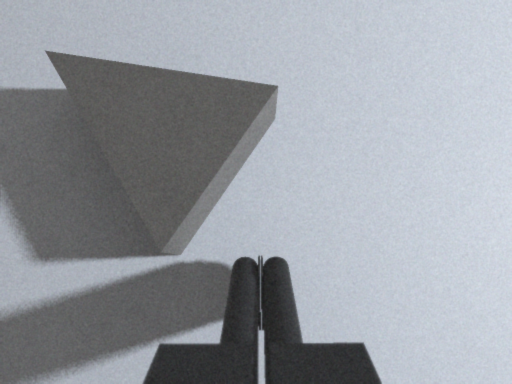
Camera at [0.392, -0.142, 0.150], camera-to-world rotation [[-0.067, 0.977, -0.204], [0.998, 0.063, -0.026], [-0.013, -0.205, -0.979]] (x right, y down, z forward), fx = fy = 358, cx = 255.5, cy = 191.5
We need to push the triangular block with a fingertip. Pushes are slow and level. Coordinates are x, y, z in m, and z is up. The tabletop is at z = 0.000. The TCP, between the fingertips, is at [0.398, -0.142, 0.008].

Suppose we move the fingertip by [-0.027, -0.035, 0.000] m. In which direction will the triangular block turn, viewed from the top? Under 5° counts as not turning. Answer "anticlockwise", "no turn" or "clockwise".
clockwise

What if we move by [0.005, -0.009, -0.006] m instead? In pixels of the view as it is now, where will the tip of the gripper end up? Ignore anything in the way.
[237, 291]
